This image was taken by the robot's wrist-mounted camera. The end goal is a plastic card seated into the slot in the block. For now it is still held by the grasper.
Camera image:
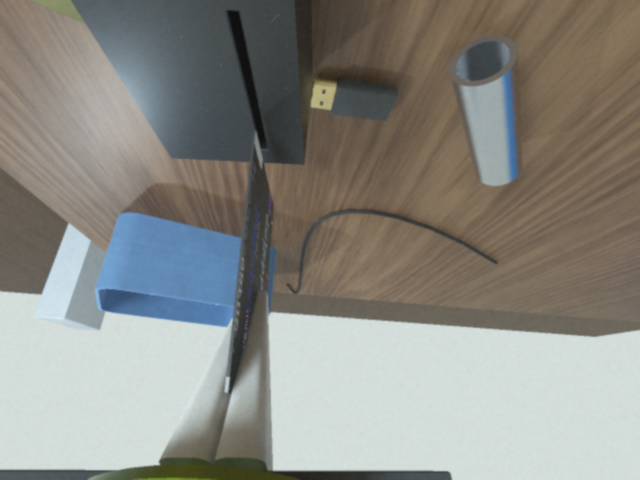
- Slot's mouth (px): [251, 96]
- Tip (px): [265, 173]
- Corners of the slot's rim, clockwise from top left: [226, 11], [238, 12], [267, 149], [260, 149]
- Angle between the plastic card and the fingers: 26°
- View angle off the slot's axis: 46°
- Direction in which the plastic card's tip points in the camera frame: [0.00, -0.91, 0.42]
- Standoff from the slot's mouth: 3.8 mm
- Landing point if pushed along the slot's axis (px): [266, 166]
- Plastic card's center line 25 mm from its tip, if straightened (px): [257, 226]
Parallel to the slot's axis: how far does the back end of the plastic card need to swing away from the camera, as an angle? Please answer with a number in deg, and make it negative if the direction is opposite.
2
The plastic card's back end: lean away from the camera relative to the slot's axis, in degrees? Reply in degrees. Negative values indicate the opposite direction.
-2
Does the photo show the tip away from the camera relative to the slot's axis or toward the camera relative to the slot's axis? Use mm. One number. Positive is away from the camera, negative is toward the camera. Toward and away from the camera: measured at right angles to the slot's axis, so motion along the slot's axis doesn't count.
38.5
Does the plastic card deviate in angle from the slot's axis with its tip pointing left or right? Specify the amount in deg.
Left, 2°
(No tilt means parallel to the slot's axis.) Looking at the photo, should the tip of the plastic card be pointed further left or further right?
It should be pointed further right.
